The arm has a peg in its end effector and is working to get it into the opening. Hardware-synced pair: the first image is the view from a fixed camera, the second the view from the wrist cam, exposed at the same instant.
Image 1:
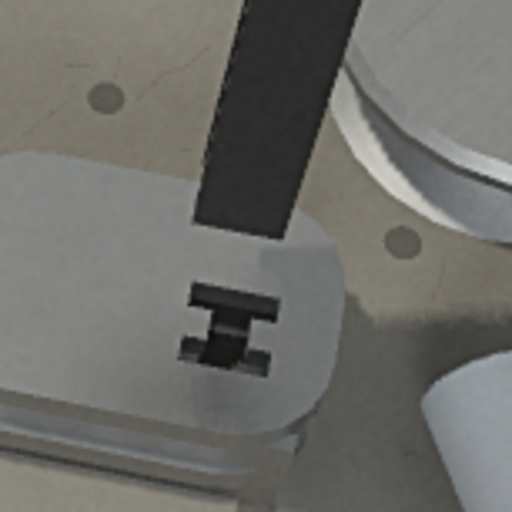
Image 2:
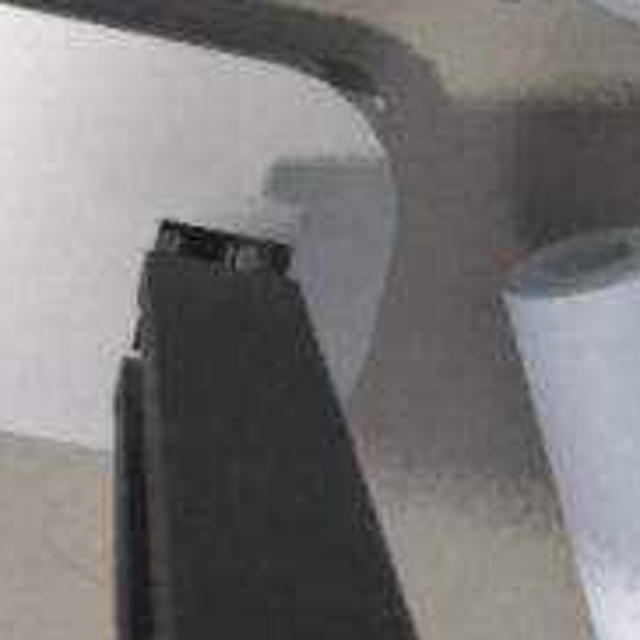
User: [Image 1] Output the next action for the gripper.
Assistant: Shift the peg 4 mm to the right and 4 mm toward the viewer. Then guide it straight in.
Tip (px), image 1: [244, 192]
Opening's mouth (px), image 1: [229, 329]
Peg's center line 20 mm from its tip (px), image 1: [264, 122]
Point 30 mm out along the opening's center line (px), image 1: [258, 237]
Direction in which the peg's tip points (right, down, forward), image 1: [0.00, 0.43, 0.90]
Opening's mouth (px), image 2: [212, 298]
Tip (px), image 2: [205, 338]
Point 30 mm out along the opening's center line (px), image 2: [228, 386]
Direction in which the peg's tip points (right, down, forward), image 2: [-0.08, -0.14, 0.99]
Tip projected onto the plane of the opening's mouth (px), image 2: [191, 246]
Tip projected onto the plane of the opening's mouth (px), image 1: [213, 298]
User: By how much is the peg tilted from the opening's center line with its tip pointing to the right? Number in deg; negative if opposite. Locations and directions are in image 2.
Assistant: 0.0
